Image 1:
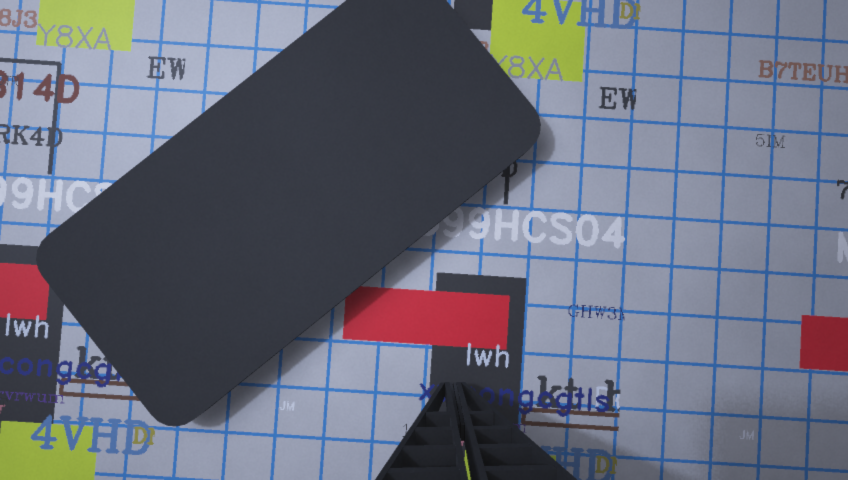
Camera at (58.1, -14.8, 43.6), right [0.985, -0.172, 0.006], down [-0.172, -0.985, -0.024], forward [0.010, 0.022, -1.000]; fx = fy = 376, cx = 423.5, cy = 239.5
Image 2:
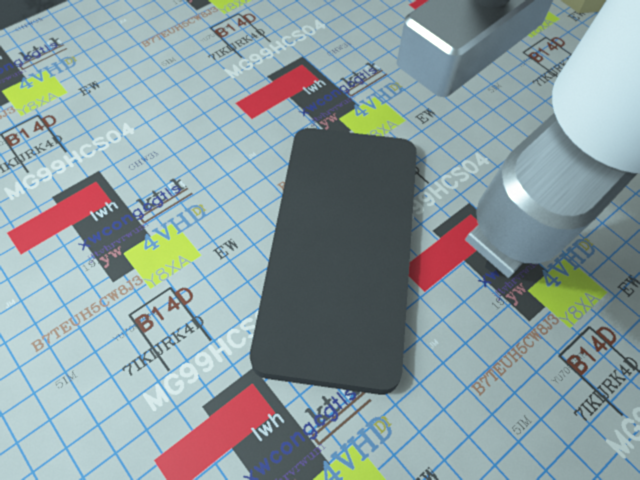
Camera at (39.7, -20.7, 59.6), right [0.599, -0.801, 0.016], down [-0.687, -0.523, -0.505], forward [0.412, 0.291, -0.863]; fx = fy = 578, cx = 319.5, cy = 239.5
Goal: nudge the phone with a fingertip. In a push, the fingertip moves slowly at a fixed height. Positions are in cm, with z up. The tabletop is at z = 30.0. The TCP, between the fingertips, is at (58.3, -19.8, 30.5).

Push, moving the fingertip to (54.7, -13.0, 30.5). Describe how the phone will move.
It slides along with almost no turn.

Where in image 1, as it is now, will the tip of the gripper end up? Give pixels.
(317, 216)

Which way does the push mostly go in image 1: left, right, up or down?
up

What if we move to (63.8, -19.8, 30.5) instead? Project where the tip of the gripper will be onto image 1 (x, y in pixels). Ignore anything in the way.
(609, 361)

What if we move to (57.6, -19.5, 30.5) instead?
(431, 384)
